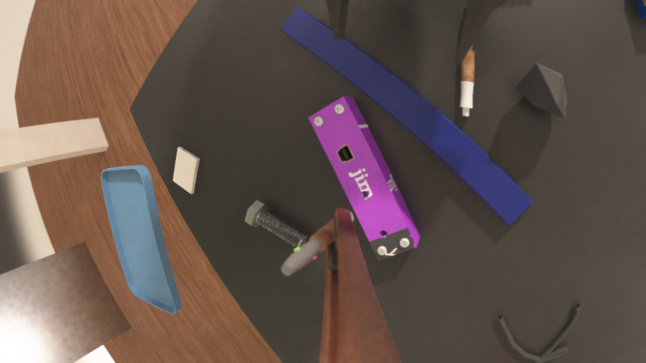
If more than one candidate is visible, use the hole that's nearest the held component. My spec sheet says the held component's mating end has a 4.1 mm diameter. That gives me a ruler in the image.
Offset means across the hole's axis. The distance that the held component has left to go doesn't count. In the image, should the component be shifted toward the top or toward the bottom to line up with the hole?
Toward the top

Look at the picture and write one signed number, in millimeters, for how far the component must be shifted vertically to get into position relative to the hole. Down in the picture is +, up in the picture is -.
-3 mm
